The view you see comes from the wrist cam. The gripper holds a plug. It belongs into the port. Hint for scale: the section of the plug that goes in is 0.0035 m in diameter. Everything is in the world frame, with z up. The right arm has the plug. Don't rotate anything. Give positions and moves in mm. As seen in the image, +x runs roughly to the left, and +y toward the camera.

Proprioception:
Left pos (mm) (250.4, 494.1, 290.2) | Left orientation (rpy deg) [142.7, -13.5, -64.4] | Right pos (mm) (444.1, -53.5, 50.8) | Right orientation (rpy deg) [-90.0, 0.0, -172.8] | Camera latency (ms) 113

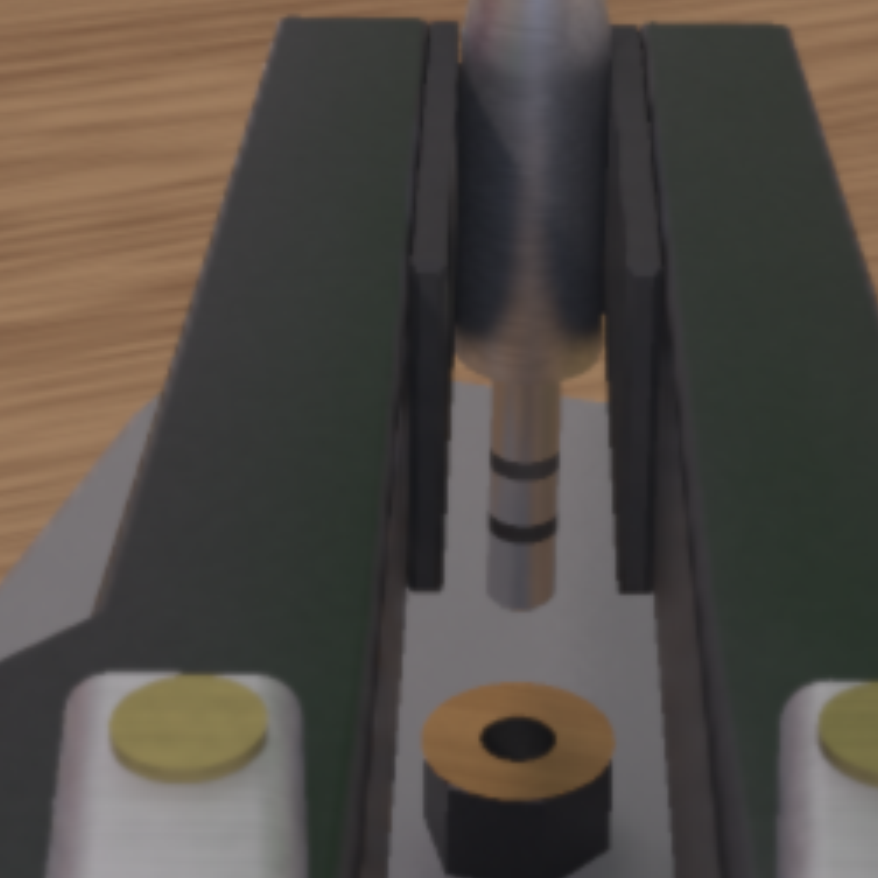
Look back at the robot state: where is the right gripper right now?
(444.1, -53.5, 50.8)

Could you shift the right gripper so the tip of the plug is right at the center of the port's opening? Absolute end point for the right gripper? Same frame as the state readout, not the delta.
(443.8, -51.2, 44.2)
